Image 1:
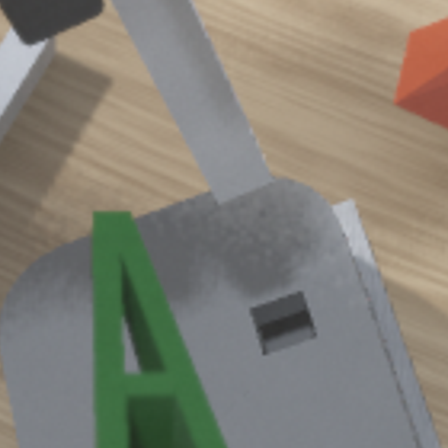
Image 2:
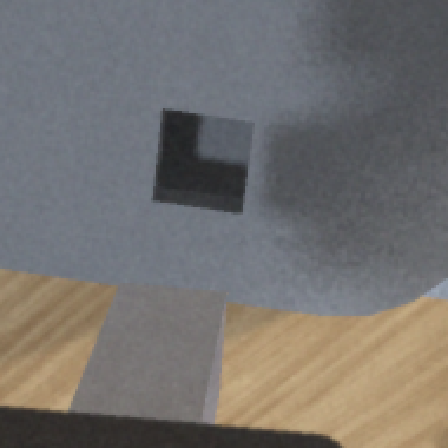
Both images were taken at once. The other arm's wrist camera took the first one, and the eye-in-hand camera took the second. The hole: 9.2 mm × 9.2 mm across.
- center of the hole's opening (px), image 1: (283, 322)
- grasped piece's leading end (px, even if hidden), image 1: (238, 172)
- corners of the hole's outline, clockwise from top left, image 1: (249, 308), (302, 290), (317, 337), (263, 355)
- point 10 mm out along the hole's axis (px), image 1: (268, 294)
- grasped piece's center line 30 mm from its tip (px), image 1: (178, 50)
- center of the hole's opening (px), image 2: (202, 162)
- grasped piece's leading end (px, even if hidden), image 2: (171, 336)
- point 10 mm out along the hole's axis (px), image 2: (195, 184)
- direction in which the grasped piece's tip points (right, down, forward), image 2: [0.05, -0.46, 0.89]
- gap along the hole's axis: 43.1 mm
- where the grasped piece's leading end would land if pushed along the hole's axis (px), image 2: (207, 204)
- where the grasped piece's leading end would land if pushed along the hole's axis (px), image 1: (305, 308)

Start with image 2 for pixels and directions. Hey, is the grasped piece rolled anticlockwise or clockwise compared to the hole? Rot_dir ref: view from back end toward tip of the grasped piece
anticlockwise

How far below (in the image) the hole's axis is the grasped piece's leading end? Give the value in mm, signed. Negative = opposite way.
+4.3

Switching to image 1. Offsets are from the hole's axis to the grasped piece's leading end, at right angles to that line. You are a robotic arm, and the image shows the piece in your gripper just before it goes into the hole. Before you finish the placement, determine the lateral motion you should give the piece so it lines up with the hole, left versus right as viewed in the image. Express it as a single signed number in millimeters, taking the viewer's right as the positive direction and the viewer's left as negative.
-4.3 mm
